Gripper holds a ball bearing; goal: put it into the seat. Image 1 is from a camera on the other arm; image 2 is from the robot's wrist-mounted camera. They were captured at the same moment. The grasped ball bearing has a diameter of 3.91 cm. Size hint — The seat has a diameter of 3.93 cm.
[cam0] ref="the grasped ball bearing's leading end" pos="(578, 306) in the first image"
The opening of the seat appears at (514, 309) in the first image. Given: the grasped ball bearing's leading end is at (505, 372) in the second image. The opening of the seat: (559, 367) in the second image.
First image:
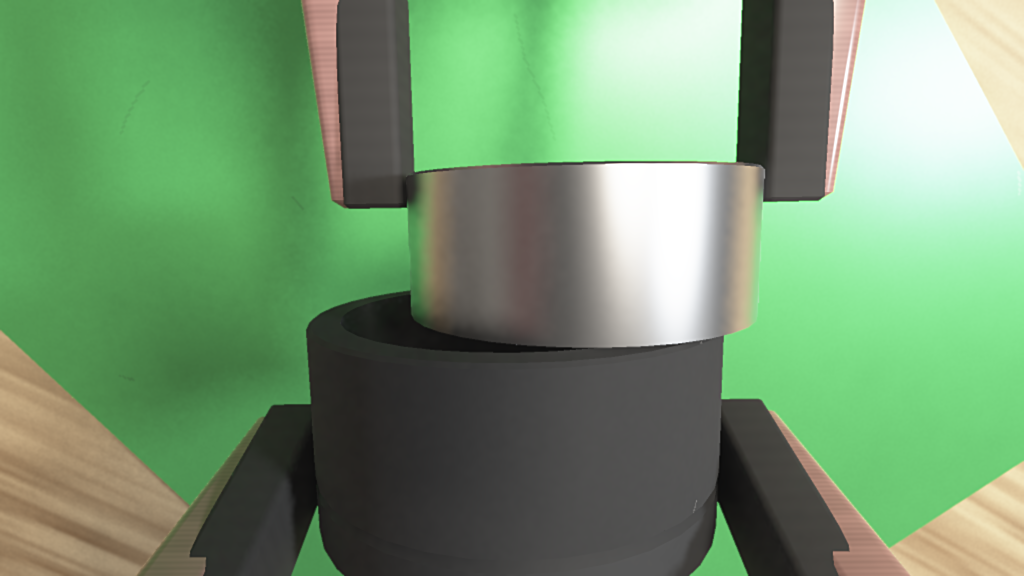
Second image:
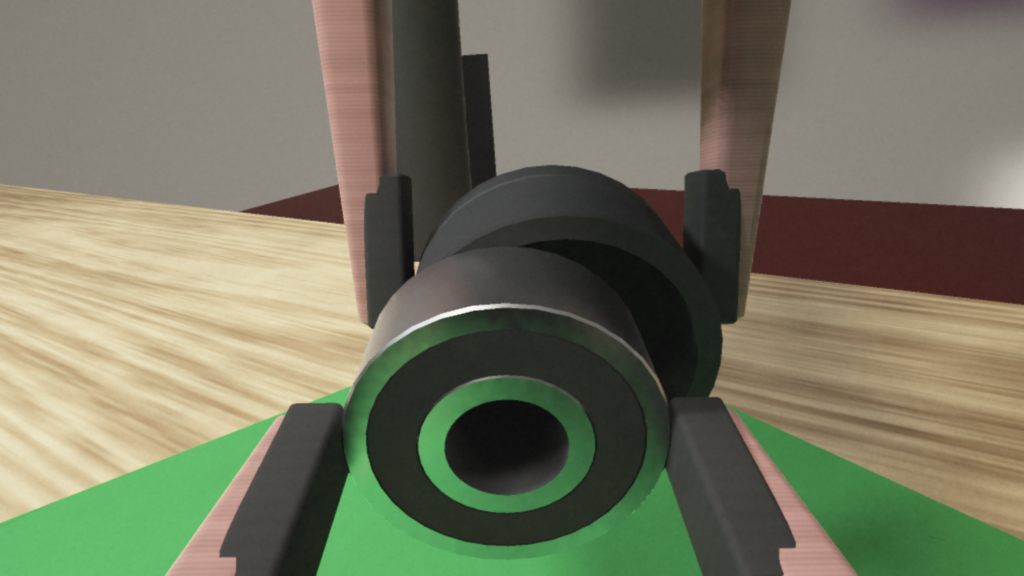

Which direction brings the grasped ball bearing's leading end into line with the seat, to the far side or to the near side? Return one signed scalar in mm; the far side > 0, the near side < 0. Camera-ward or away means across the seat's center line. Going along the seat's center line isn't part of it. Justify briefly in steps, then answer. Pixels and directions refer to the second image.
The second image: leading end at (505, 372), seat at (559, 367)
The first image: leading end at (578, 306), seat at (514, 309)
Let g be the gap along the axis, d the offset away from the second image's camera, and s the offset to the right in the second image
s ≈ -7.7 mm
In the second image it looks -0.3 mm out along the axis: 0.58 g + 0.81 d + 0.07 s = -0.3
In the first image it looks 0.3 mm out along the axis: 0.98 g + 0.18 d - 0.01 s = 0.3
Solving: g = 0.2 mm, d = 0.2 mm
Answer: -0.2

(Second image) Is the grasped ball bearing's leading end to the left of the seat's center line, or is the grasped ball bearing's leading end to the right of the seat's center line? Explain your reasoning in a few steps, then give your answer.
Leading end at (505, 372), seat at (559, 367)
Gap along the axis ≈ 0.2 mm
Pushed straight in, it lands at (505, 372)
Its miss has a component of 53.8 px left
Scale that way ≈ 7.02 px/mm
Offset = 53.8 / 7.02 = 7.7 mm
Answer: left

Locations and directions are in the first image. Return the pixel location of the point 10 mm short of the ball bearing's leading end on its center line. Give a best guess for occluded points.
(578, 221)

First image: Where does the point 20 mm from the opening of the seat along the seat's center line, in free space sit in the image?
(511, 134)

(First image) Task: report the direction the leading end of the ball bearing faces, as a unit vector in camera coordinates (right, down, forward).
[0.02, 0.99, 0.14]

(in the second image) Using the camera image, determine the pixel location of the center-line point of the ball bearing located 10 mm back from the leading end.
(506, 419)

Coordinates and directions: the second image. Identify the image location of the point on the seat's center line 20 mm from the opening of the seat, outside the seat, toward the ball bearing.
(575, 471)

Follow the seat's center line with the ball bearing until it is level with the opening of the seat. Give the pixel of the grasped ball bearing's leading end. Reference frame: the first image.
(578, 307)

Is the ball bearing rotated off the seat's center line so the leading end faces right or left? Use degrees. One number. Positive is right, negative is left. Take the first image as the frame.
0

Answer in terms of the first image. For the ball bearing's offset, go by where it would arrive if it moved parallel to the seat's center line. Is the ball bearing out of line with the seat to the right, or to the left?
right

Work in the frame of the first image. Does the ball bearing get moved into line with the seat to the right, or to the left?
left

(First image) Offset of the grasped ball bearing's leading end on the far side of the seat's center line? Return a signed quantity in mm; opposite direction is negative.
1.2
